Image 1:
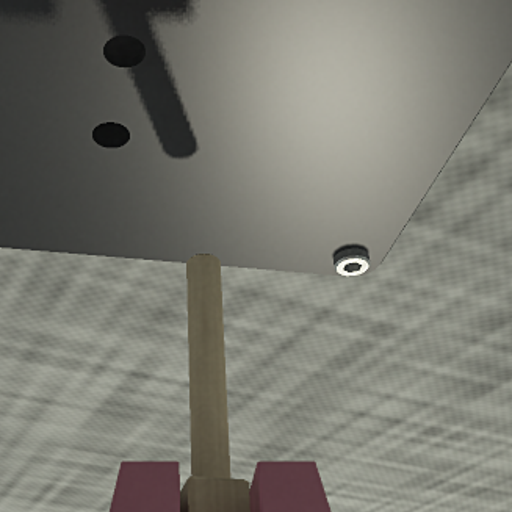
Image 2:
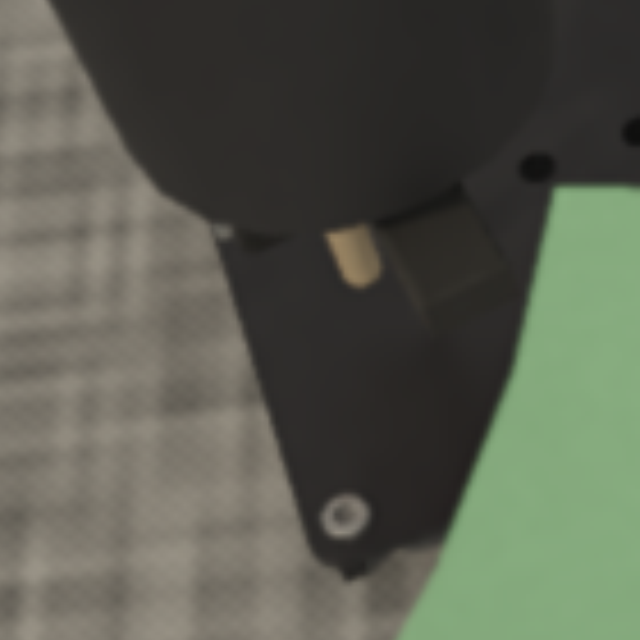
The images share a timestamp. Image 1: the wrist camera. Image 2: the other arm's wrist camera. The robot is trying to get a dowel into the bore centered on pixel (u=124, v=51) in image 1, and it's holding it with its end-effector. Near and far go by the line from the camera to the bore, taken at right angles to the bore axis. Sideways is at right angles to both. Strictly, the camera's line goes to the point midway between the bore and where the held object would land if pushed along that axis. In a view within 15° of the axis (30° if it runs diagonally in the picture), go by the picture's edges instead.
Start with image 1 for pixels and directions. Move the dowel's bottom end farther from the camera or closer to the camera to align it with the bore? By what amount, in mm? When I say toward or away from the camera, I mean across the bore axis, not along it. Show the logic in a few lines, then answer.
Image 1: tip at [203, 261], bore at [124, 51]
Image 2: tip at [362, 271], bore at [537, 167]
Let g be the gap along the axis, d the offset away from image 1's camera, and s the offset to the right in image 1
s ≈ 9.8 mm
In image 1 it looks 27.5 mm out along the axis: 0.68 g + 0.73 d - 0.05 s = 27.5
In image 2 it looks -24.4 mm across the axis (right is positive): -0.97 d + 0.26 s = -24.4
Solving: g = 11.3 mm, d = 27.8 mm
Answer: Closer, 27.8 mm
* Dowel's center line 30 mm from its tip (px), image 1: [210, 466]
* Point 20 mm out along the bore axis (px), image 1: [121, 184]
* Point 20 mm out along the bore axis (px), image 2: [512, 79]
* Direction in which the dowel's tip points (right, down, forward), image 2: [0.03, 0.54, 0.84]
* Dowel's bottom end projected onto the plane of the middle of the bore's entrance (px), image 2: [381, 316]
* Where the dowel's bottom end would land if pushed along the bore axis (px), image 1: [201, 197]
